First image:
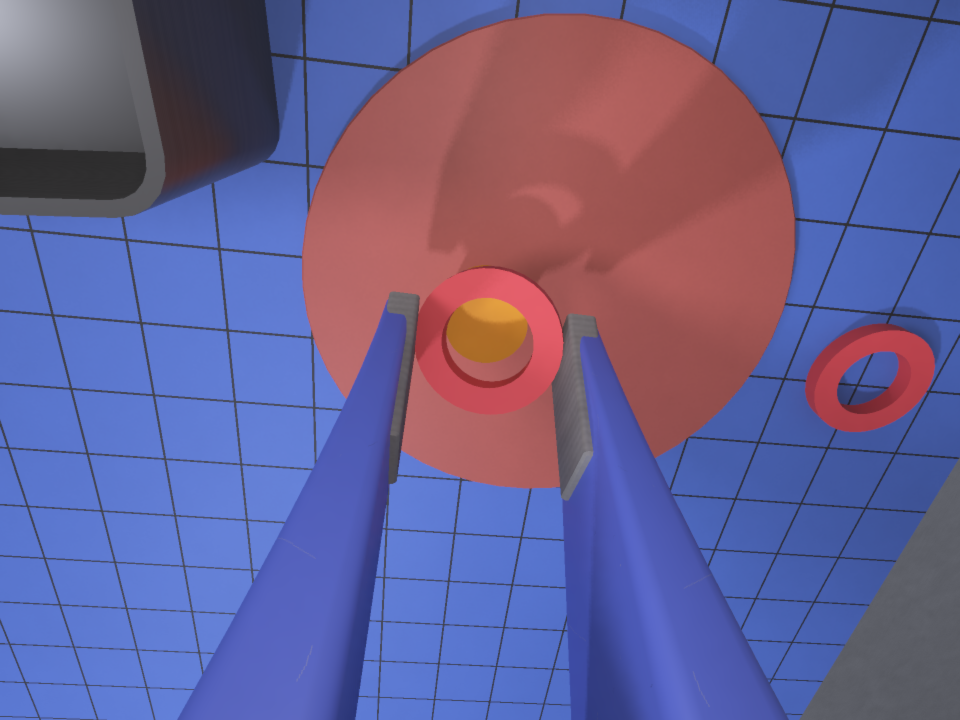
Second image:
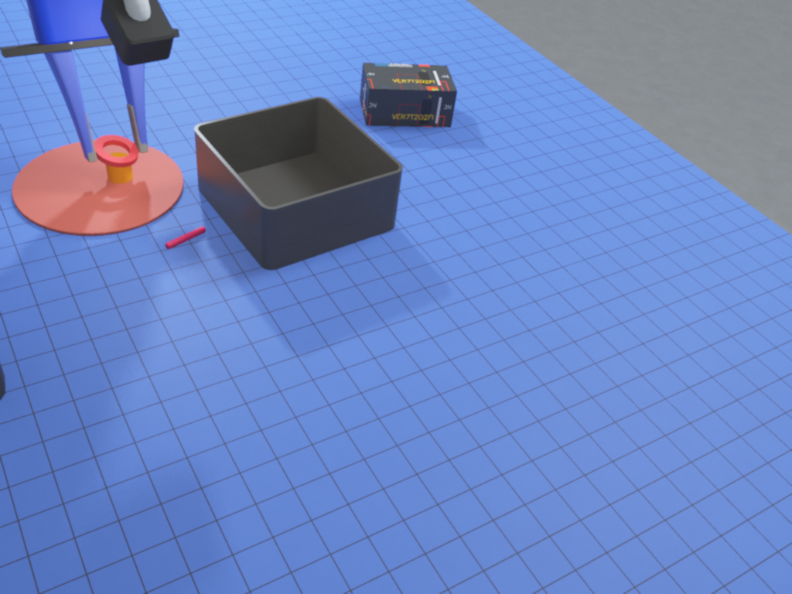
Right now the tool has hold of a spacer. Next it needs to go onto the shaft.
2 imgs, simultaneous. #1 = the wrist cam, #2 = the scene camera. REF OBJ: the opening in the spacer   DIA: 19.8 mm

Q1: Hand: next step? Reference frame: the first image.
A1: Swing the spacer's back end 9° right and 12° away from the camera, pivoting on its leading end. Shift the spacer 1.2 mm toward the camera. Then slide it straight on.

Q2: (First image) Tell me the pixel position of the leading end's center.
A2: (490, 338)

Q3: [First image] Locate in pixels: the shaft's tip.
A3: (486, 326)

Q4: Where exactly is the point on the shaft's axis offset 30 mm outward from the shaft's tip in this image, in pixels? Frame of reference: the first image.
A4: (493, 393)

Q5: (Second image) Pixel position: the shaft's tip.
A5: (117, 159)

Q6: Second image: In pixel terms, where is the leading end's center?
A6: (115, 153)

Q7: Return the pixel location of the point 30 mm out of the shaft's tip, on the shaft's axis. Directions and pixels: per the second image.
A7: (112, 124)

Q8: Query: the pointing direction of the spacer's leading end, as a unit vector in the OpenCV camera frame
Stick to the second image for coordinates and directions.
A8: [-0.36, 0.65, 0.66]

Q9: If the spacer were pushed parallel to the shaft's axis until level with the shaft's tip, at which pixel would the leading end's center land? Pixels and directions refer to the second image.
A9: (116, 158)

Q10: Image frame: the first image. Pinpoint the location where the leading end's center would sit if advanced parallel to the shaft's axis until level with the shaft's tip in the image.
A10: (489, 330)
